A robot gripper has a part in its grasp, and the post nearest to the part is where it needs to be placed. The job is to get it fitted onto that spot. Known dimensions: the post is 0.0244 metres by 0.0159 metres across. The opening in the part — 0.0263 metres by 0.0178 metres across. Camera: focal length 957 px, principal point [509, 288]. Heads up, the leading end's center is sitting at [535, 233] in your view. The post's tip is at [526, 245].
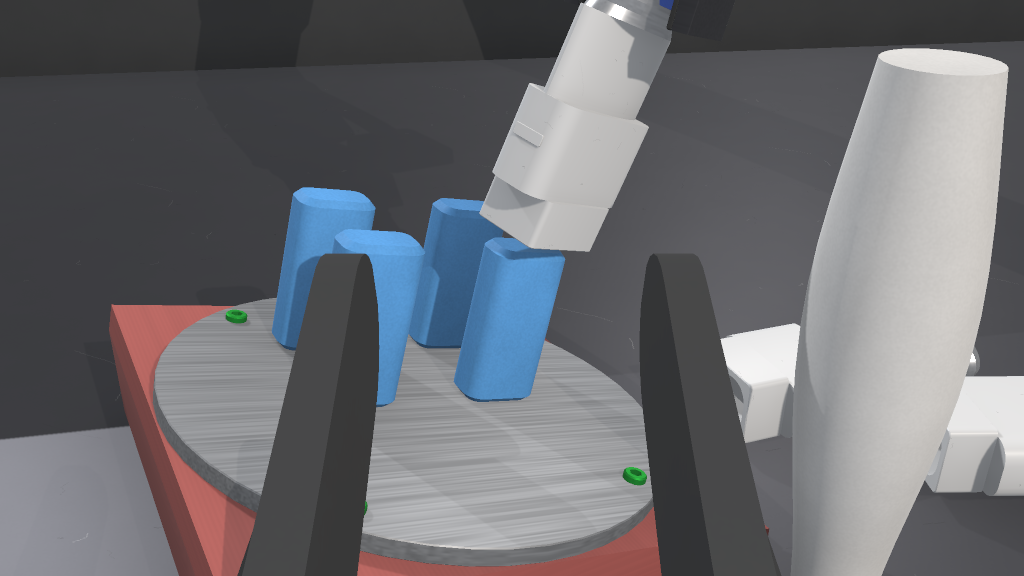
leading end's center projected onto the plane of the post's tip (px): [531, 248]
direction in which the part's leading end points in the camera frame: [-0.39, 0.87, 0.30]
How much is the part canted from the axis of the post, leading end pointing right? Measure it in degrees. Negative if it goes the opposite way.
-10
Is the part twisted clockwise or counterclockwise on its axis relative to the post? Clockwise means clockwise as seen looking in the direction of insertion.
counterclockwise
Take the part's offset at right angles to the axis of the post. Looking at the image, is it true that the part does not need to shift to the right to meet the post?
Yes
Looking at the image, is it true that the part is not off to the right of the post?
No
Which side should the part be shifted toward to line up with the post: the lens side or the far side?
the far side
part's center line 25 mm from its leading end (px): [569, 156]
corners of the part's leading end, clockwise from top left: [476, 213], [539, 219], [591, 252], [530, 249]
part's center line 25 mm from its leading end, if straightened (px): [555, 152]
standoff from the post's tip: 4.9 mm
